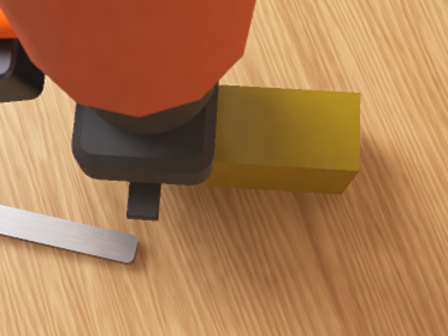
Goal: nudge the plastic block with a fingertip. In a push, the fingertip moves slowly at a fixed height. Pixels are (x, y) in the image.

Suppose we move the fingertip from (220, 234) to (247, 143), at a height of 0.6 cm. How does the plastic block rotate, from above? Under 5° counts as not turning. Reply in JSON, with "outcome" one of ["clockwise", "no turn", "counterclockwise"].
{"outcome": "clockwise"}
